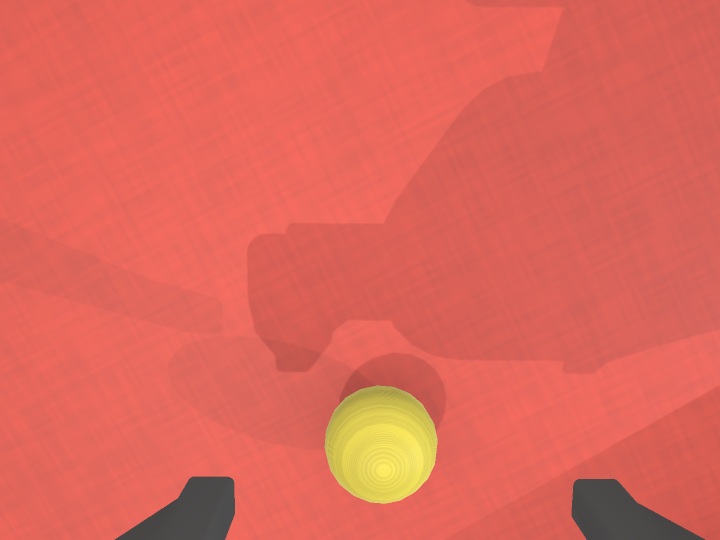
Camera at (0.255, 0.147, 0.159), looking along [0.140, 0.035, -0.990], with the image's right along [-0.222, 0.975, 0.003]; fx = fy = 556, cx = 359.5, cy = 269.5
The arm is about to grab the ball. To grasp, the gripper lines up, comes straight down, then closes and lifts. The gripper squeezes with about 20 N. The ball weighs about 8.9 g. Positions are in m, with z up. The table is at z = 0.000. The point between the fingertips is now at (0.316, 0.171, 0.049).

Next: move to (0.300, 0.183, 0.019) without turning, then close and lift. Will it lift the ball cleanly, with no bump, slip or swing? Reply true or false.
false
